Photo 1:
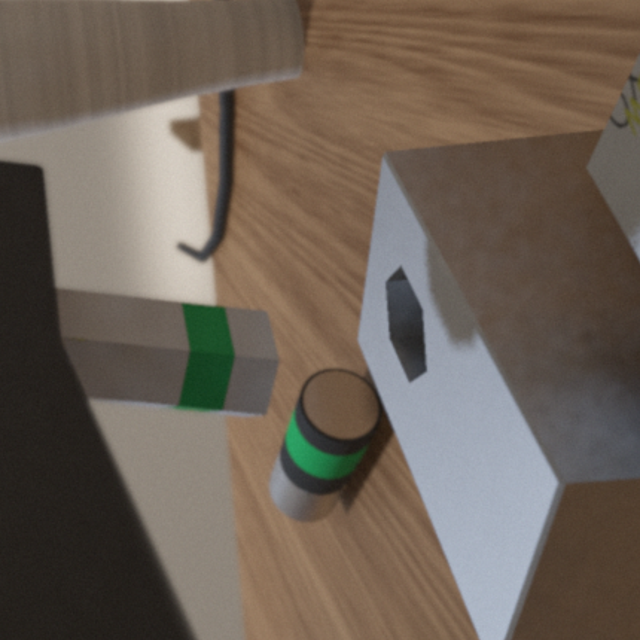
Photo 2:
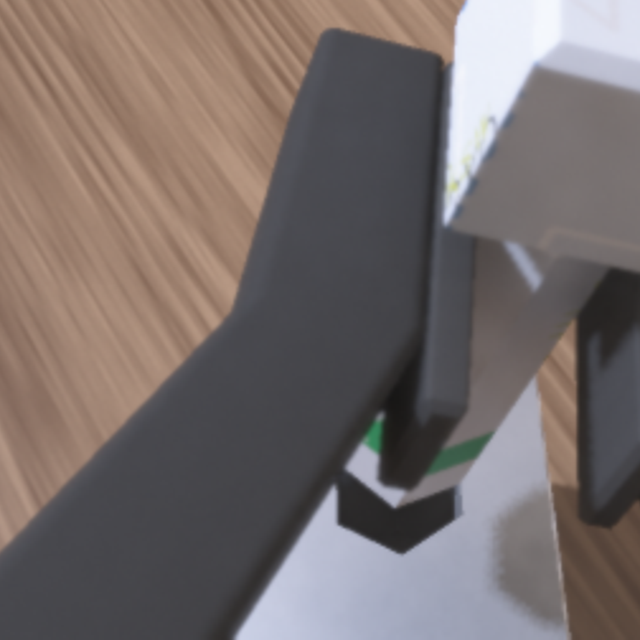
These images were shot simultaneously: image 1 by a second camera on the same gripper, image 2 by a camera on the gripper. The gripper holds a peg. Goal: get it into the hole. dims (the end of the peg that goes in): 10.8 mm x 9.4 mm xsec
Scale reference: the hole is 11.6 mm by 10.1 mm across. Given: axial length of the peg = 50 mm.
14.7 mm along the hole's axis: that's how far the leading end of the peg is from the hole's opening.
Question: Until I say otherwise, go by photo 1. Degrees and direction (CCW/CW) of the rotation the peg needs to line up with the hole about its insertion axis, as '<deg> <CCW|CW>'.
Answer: 7.2 CCW
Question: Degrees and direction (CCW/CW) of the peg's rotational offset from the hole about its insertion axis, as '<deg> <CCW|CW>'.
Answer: 7.2 CW
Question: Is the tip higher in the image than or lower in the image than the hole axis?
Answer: lower
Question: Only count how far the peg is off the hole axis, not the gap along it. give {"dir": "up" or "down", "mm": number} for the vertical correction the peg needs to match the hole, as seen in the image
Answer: {"dir": "up", "mm": 3}
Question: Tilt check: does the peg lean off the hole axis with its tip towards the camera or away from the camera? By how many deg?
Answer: away, 13.1 degrees
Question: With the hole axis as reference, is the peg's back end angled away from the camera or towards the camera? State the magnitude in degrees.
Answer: towards, 13.1 degrees
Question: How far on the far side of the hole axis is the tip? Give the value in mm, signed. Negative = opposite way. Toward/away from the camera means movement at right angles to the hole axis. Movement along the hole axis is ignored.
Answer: -2
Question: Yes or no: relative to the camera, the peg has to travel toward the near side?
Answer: No
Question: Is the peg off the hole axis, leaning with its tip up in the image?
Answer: no
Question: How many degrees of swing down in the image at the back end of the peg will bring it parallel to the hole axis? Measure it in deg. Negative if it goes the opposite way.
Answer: 10.4
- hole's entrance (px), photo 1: (405, 324)
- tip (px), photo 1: (255, 364)
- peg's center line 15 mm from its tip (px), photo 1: (98, 347)
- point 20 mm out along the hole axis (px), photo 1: (191, 342)
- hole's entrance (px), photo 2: (398, 484)
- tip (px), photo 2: (400, 436)
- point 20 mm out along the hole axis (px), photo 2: (396, 357)
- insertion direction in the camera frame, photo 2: [-0.04, 0.70, 0.71]
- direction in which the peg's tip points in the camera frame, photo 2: [-0.33, 0.68, 0.66]
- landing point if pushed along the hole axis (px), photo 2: (401, 525)
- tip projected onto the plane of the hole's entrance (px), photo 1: (417, 351)
